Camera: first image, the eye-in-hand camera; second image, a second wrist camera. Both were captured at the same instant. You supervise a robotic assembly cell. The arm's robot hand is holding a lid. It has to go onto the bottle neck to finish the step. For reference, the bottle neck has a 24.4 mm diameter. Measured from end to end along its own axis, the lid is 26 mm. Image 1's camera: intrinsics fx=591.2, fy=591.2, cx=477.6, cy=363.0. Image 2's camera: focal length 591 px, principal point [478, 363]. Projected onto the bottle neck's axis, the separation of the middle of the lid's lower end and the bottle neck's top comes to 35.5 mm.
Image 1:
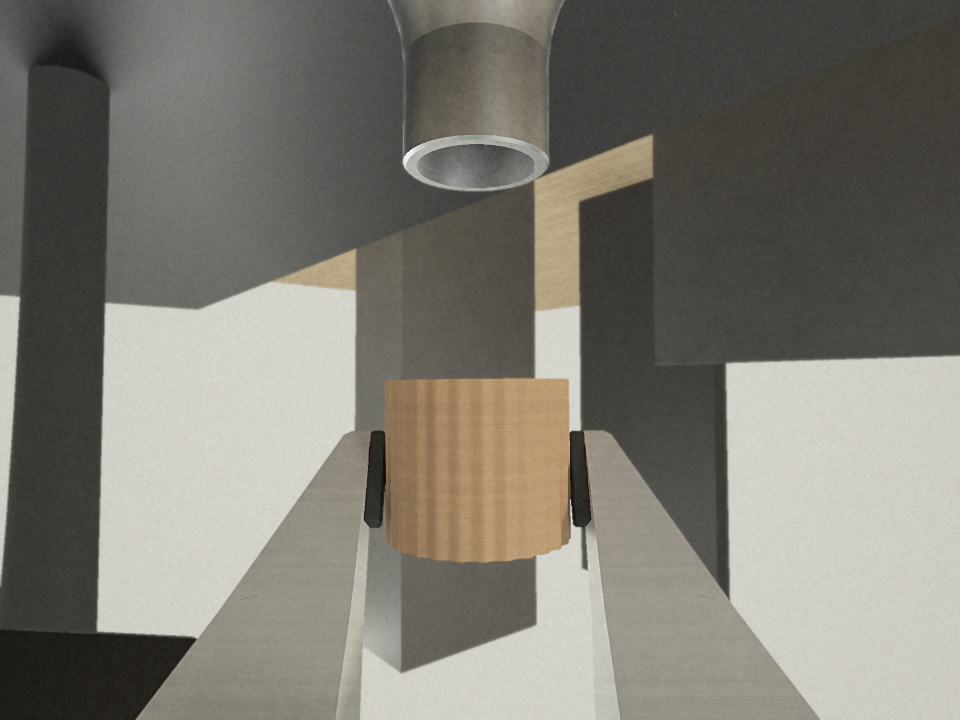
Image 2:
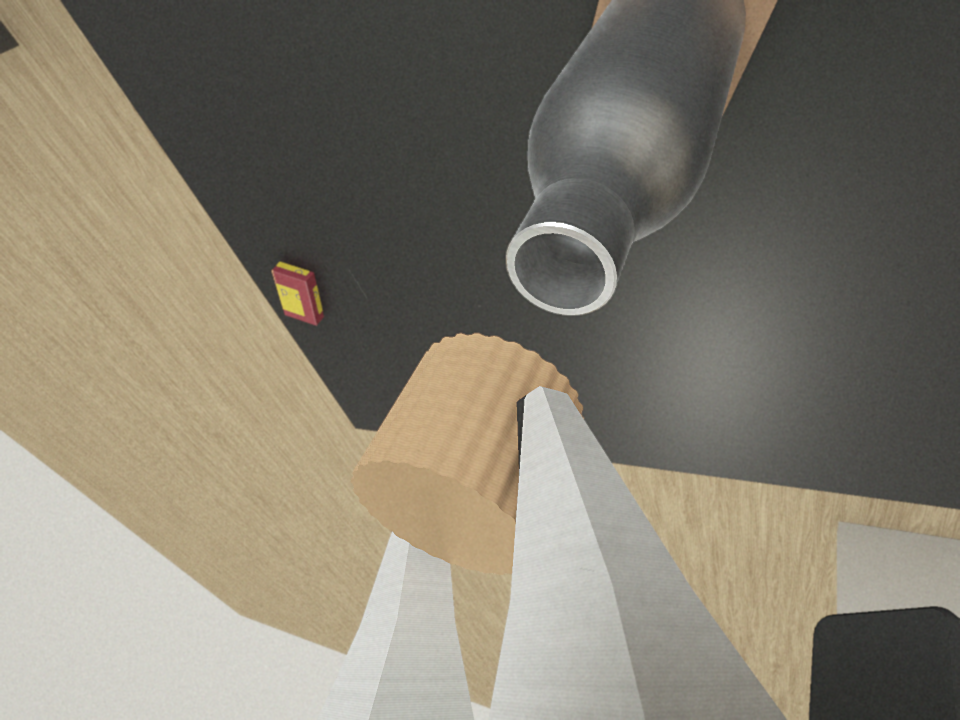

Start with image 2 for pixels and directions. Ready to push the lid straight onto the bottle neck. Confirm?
Yes. It's lined up and straight, so slide it straight on.
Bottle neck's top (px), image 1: [476, 168]
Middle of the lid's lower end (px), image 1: [476, 379]
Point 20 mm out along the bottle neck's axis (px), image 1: [476, 286]
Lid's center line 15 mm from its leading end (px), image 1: [477, 470]
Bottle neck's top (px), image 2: [558, 273]
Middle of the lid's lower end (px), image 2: [500, 396]
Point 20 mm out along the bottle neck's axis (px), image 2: [528, 336]
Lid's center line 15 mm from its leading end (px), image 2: [467, 465]
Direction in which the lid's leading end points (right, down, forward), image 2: [0.38, -0.71, 0.60]
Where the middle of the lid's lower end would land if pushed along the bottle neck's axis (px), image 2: [558, 272]
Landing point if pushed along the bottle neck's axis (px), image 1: [476, 168]
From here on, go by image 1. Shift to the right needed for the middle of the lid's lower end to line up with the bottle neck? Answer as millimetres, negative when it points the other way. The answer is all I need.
-0.1
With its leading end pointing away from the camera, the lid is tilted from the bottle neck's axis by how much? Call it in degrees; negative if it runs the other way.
-0.1
